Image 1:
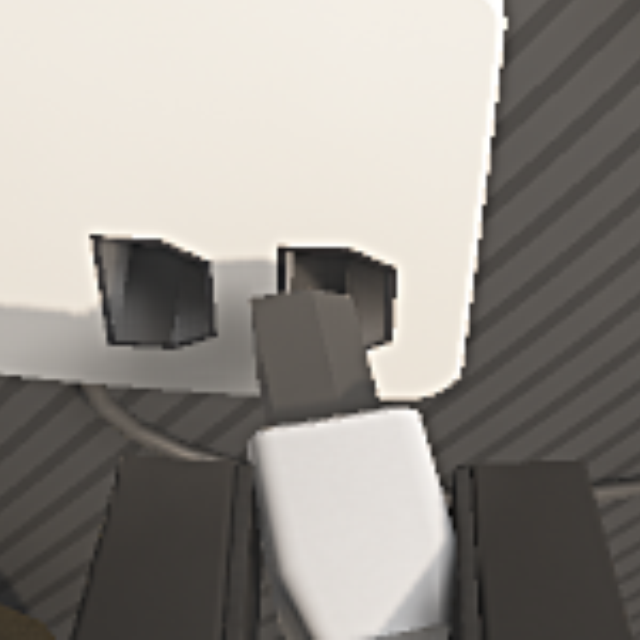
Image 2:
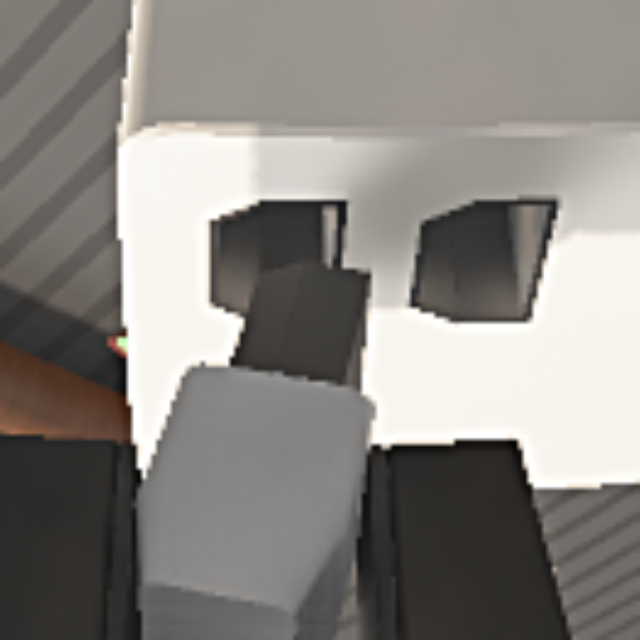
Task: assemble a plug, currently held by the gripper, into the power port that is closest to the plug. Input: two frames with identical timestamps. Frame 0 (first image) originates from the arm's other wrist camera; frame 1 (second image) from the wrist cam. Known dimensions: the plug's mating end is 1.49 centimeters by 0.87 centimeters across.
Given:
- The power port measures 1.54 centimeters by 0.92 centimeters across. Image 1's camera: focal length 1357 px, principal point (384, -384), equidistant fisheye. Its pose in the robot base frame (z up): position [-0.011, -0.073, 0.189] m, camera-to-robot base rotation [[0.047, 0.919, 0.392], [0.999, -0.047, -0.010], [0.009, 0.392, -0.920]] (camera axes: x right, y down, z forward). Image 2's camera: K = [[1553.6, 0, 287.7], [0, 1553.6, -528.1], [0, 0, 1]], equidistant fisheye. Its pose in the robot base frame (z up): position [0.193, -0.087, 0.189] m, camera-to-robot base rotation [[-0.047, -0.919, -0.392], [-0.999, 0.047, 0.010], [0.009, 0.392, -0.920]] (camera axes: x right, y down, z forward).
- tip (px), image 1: (301, 330)
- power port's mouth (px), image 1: (336, 305)
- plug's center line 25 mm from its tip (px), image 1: (363, 584)
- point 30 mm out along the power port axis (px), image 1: (331, 590)
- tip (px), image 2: (312, 325)
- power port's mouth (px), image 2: (275, 265)
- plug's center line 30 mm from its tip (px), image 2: (222, 626)
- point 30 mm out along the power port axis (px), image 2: (276, 591)
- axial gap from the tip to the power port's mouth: 4.6 mm
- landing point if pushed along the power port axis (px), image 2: (311, 280)
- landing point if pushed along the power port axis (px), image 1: (303, 291)

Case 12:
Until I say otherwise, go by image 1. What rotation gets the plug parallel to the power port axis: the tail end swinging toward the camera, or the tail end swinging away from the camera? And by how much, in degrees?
toward, 7°

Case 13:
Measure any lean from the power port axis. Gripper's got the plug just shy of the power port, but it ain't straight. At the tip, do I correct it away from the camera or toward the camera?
Away

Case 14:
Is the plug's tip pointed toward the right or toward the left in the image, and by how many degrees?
Toward the left, 13°

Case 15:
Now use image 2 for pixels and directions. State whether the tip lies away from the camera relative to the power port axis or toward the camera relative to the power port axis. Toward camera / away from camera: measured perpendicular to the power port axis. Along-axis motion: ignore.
away

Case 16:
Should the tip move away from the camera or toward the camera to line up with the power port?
toward

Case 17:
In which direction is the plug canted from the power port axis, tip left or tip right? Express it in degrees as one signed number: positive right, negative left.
12

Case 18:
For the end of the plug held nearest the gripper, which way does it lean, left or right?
left
